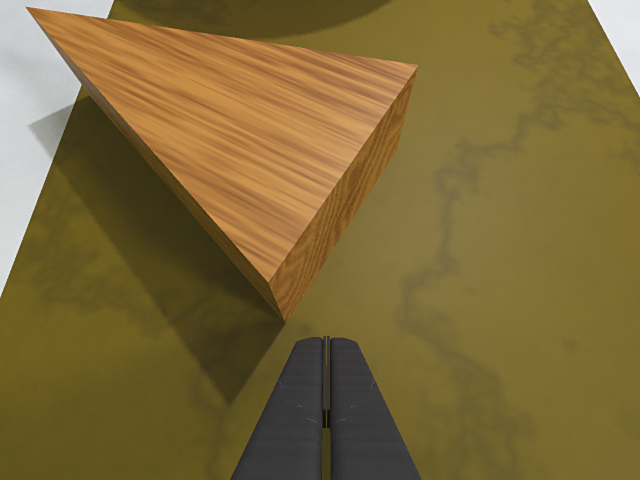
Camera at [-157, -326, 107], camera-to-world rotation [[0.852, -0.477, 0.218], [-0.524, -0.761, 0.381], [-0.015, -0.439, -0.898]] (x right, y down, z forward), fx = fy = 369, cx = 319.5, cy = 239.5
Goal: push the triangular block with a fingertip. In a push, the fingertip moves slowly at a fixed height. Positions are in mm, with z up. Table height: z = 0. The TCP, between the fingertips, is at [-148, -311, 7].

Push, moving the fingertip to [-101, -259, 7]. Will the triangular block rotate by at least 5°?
Yes.

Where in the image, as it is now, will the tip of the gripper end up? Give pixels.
[362, 139]

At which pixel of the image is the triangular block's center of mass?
[238, 142]

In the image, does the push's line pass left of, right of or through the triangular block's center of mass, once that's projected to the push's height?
Right of it

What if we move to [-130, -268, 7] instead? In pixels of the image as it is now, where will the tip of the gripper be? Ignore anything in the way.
[303, 197]

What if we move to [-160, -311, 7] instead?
[286, 369]

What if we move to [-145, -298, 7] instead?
[308, 297]

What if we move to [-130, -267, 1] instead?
[302, 205]
